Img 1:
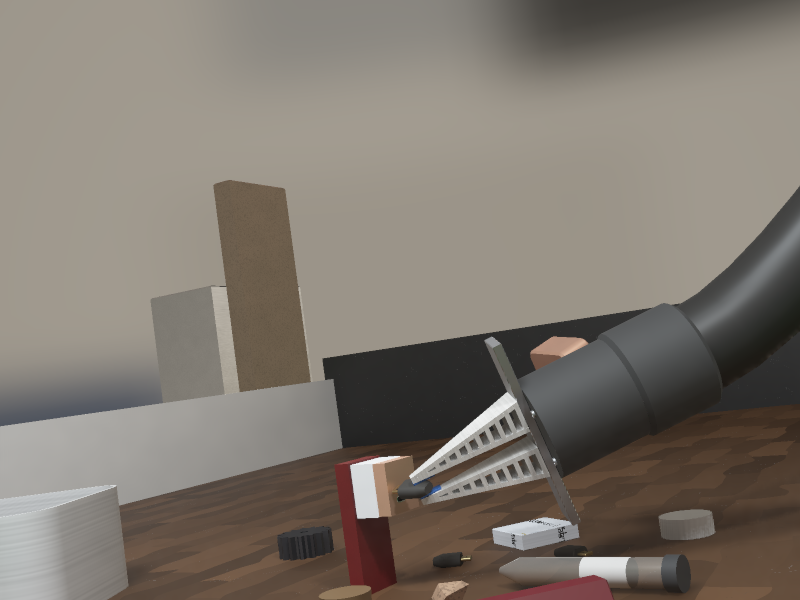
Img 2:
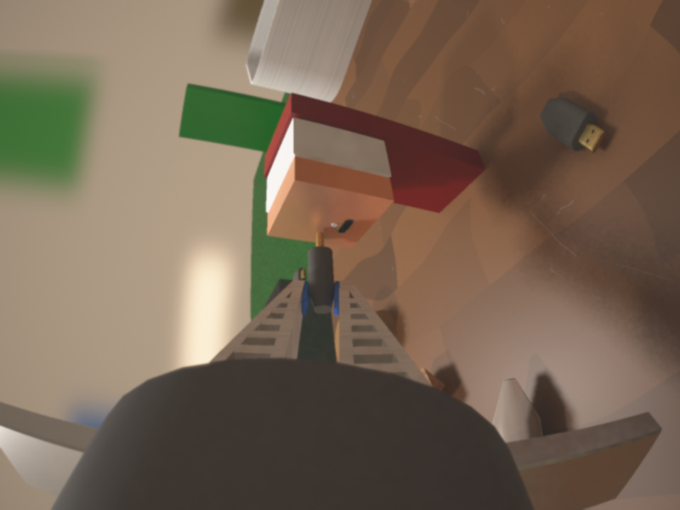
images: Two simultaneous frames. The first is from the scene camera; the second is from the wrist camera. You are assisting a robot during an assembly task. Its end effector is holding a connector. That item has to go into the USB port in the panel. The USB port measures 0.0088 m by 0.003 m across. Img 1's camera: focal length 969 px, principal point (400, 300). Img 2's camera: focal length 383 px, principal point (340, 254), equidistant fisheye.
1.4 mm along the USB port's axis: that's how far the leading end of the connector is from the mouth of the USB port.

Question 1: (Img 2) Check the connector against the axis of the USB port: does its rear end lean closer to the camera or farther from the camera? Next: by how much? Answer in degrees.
3° farther
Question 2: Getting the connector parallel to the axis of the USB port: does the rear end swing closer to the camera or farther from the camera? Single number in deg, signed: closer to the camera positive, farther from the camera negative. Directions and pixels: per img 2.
3
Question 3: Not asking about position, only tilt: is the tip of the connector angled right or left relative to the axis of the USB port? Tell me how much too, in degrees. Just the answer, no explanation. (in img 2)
1° right
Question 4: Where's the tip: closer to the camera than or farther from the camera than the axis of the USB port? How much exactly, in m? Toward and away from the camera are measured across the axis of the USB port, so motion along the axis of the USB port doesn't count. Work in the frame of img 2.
0.0034 m farther
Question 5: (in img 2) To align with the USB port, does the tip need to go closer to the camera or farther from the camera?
Closer
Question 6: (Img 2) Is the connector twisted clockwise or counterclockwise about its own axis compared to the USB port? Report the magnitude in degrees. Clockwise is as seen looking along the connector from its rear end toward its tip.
24° counterclockwise
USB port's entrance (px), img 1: (401, 498)
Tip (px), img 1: (395, 489)
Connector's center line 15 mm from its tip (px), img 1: (413, 488)
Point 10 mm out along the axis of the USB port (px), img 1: (414, 497)
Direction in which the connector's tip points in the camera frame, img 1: [-0.78, 0.15, 0.61]
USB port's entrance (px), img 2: (345, 226)
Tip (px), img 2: (320, 237)
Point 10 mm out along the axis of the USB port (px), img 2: (348, 251)
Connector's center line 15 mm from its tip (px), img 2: (321, 276)
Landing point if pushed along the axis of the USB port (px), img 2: (319, 233)
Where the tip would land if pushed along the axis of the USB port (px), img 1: (393, 489)
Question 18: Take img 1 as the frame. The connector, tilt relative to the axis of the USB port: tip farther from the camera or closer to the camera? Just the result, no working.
Farther
